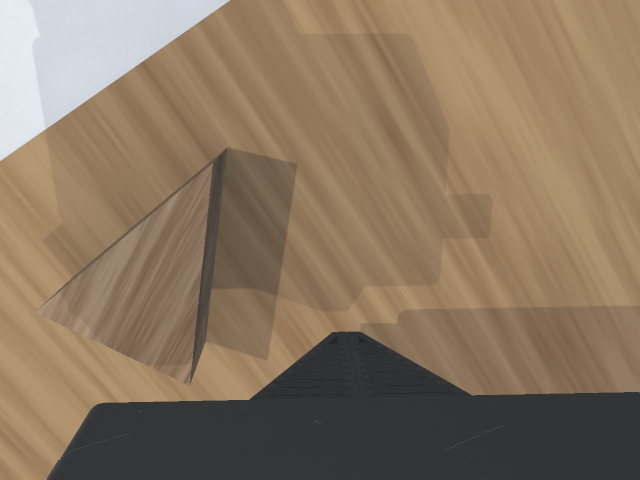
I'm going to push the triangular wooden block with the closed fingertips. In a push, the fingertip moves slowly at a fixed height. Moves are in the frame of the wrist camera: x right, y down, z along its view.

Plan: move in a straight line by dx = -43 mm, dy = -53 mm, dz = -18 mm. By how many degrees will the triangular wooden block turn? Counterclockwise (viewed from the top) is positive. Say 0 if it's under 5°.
27

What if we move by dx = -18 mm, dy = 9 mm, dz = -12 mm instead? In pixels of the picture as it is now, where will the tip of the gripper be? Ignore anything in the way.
[282, 377]

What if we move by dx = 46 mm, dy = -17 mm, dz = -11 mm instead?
[516, 283]

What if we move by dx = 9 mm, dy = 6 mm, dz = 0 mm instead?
[375, 356]

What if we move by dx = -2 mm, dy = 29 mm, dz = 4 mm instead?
[338, 431]
